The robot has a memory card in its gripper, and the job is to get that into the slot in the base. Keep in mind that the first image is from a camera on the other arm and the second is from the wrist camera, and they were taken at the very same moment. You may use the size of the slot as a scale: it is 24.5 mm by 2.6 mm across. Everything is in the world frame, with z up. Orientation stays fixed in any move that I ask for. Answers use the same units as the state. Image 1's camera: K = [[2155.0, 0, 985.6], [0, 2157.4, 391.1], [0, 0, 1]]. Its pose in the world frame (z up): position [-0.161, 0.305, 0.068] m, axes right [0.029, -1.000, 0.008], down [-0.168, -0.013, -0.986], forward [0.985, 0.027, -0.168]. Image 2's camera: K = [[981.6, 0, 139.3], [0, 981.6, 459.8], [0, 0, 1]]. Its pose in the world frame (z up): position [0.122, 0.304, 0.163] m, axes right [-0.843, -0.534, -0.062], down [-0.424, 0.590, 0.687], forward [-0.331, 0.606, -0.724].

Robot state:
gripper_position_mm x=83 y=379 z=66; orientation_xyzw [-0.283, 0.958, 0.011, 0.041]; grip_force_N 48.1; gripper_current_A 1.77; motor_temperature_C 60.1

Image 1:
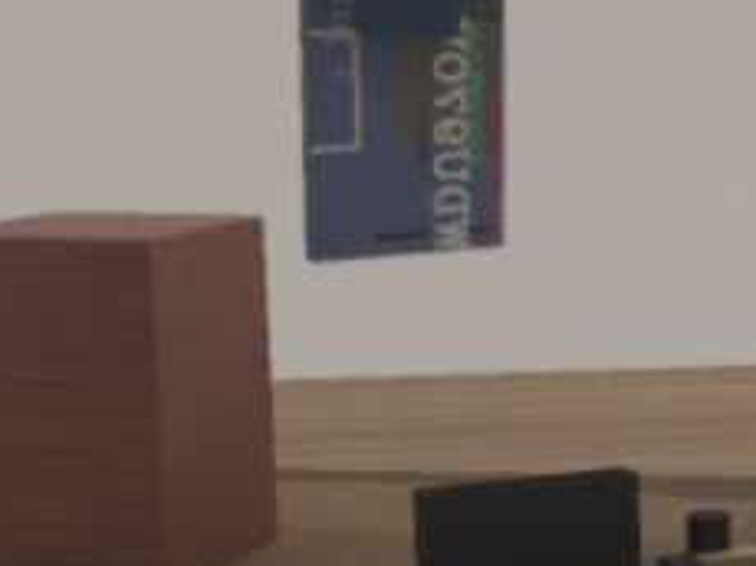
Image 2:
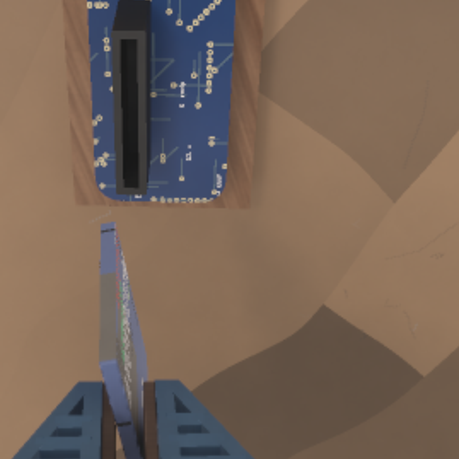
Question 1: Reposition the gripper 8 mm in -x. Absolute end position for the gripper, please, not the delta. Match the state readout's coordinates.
x=75 y=379 z=66
